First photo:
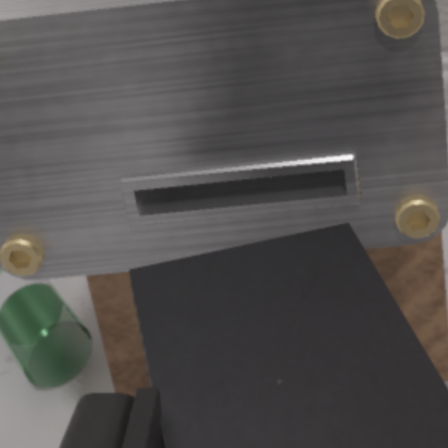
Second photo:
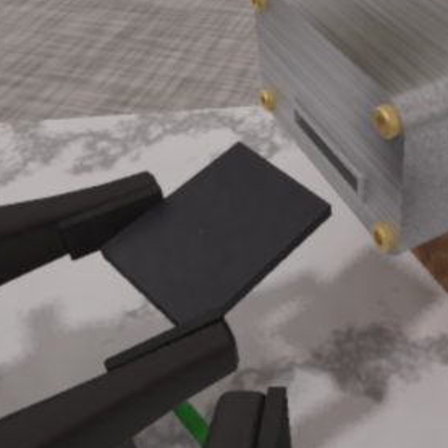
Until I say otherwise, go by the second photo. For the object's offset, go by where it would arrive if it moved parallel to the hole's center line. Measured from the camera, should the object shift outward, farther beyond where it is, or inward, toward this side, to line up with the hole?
Inward
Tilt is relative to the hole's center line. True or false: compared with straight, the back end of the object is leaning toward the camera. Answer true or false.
true
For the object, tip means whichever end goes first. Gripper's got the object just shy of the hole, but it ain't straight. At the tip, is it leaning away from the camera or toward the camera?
Away
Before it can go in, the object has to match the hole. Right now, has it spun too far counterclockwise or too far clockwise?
clockwise
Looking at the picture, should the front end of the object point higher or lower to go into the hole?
lower
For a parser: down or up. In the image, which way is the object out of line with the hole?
down
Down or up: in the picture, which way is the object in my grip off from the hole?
down
